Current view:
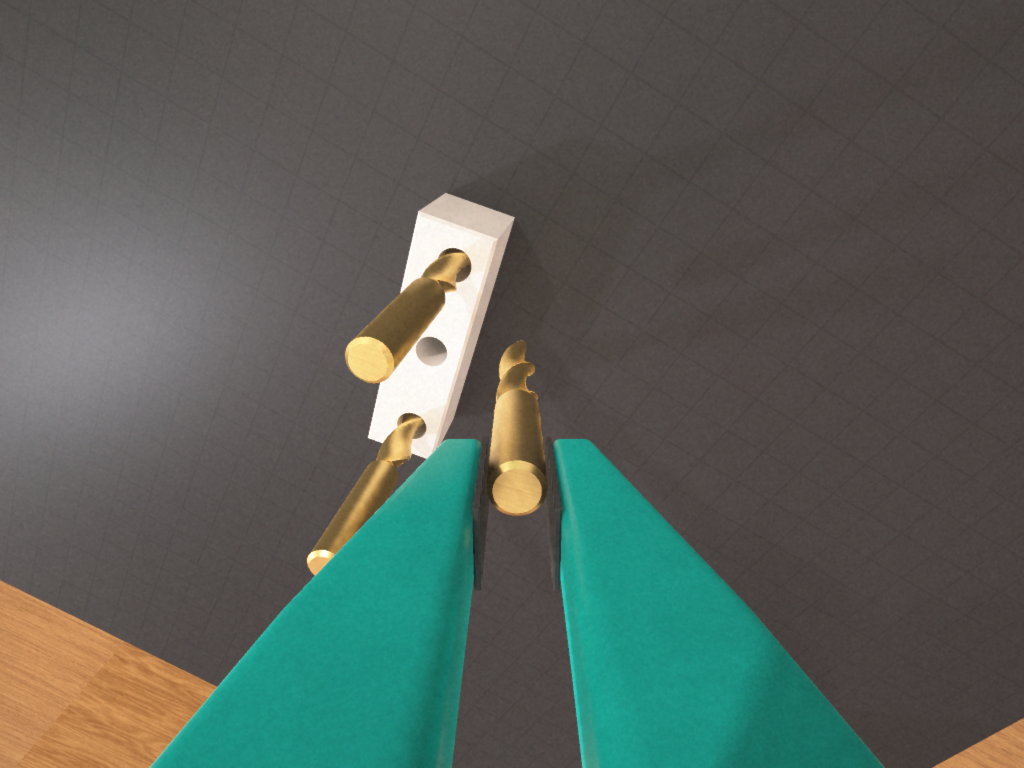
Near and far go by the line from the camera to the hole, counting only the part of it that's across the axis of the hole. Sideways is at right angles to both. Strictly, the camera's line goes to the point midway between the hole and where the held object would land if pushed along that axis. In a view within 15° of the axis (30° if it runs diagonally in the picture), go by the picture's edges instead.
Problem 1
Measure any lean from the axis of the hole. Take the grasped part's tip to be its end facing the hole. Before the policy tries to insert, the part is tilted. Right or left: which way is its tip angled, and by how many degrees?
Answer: Left, 3 degrees

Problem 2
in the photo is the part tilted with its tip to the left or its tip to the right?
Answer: left

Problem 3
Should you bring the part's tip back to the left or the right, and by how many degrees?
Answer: The right, 3°

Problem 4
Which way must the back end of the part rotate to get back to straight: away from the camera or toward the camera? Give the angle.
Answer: Away from the camera, 14°

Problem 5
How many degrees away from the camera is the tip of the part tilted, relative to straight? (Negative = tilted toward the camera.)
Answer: 14°

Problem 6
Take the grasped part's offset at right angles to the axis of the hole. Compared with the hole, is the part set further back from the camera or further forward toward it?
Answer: Further forward

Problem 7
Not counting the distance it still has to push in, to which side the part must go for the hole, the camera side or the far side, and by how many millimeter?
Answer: To the far side, 16.8 mm.

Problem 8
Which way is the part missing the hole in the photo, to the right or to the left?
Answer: It's missing it to the right.

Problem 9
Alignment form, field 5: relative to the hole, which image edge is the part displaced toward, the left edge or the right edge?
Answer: Right edge
